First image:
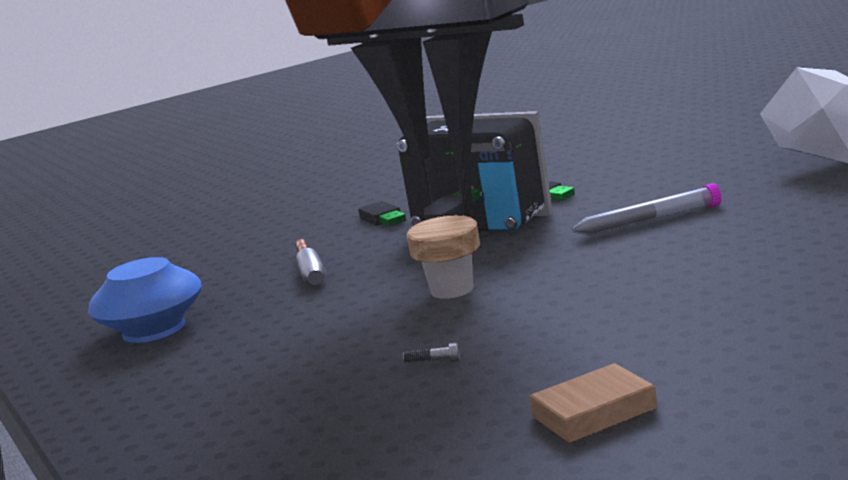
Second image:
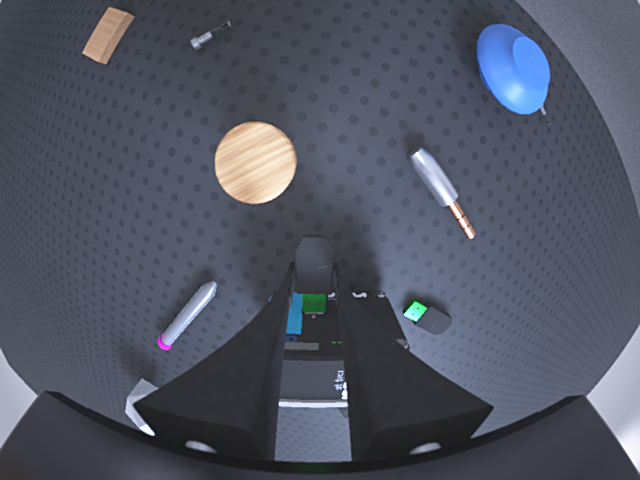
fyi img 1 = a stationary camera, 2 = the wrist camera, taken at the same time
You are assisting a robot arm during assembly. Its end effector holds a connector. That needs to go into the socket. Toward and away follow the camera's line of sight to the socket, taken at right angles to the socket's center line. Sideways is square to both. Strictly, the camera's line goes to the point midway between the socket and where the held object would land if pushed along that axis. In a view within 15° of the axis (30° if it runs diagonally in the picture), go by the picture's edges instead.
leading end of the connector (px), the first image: (470, 193)
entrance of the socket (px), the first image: (473, 196)
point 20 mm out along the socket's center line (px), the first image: (456, 208)
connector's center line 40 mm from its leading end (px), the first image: (434, 217)
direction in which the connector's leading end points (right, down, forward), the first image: [0.50, -0.35, 0.79]
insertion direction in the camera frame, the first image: [0.50, -0.35, 0.79]
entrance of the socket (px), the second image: (313, 311)
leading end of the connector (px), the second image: (313, 310)
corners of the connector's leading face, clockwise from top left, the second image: (302, 307), (325, 307), (325, 312), (302, 312)
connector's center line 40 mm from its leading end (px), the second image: (314, 237)
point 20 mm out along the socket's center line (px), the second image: (314, 278)
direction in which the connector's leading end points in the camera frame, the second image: [-0.02, 0.94, 0.34]
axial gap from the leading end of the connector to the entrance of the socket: 2.4 mm
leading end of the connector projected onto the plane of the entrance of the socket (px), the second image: (313, 314)
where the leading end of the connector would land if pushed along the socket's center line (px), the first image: (472, 191)

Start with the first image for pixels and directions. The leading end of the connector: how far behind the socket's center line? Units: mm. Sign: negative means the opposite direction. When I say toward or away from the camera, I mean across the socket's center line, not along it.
-1.3

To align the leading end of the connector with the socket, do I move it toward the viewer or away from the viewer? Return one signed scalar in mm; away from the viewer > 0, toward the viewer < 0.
1.3

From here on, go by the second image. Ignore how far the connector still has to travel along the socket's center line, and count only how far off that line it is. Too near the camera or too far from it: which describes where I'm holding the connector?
Too near the camera.

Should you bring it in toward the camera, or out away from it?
Out away from it
